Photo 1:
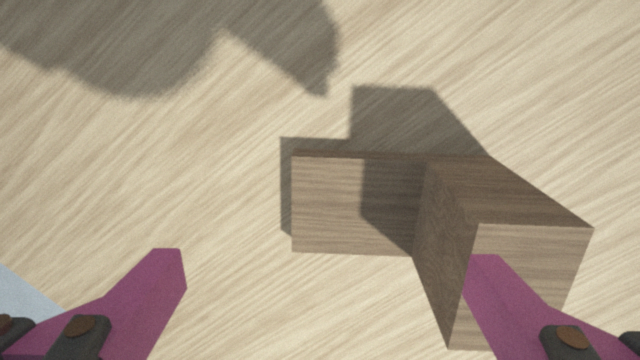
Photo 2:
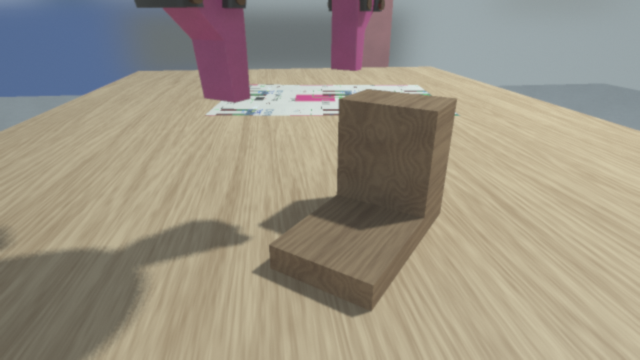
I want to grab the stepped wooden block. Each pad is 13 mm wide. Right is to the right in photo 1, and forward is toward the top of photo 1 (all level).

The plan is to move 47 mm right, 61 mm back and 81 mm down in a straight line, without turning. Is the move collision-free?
No.
